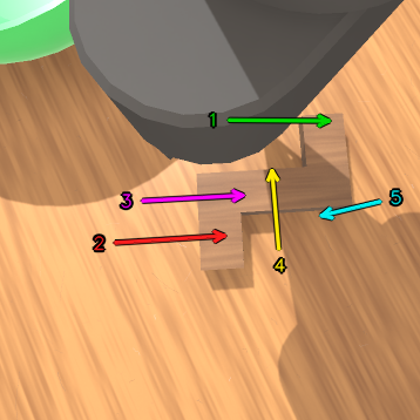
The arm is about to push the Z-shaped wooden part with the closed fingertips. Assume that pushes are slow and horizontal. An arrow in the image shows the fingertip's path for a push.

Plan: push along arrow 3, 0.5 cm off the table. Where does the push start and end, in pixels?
From [142, 200] to [242, 195]

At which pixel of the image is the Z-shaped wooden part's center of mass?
[273, 191]

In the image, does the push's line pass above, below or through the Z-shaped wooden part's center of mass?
Through it

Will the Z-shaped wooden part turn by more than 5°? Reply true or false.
false
